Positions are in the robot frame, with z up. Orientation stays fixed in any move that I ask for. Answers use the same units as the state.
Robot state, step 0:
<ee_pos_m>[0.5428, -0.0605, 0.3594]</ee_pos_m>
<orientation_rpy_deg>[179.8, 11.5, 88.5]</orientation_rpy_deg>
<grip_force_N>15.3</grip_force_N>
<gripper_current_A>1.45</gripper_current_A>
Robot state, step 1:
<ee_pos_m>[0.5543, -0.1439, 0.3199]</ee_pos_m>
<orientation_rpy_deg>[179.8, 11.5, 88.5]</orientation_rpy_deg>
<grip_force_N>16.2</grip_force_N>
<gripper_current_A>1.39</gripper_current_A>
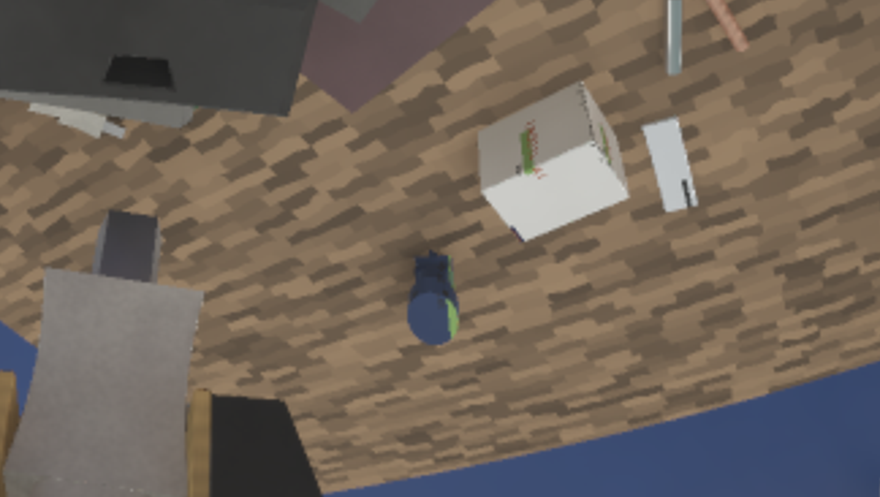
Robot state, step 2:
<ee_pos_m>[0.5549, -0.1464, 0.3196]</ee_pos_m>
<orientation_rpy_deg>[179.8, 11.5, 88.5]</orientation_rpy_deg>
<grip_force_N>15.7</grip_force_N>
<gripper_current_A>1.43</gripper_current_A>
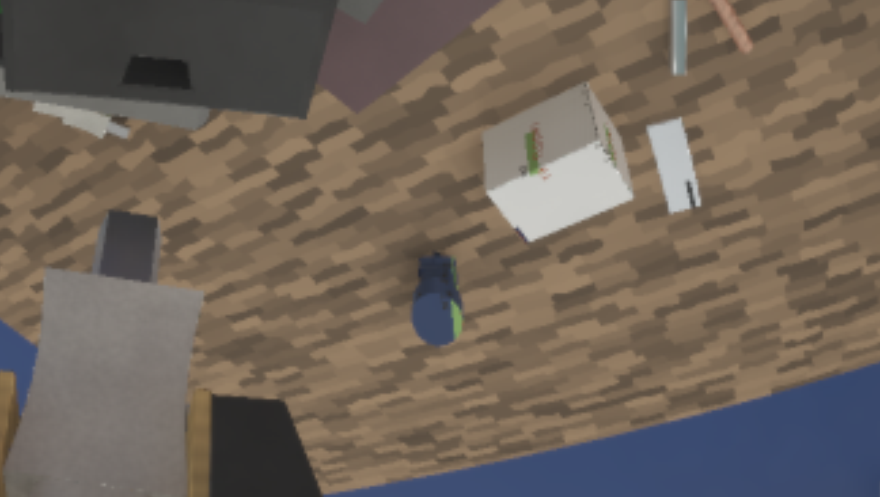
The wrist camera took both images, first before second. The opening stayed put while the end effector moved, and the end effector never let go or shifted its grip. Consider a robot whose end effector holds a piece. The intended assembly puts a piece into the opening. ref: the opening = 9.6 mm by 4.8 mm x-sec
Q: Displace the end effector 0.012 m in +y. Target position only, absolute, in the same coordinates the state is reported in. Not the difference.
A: [0.5549, -0.1344, 0.3196]
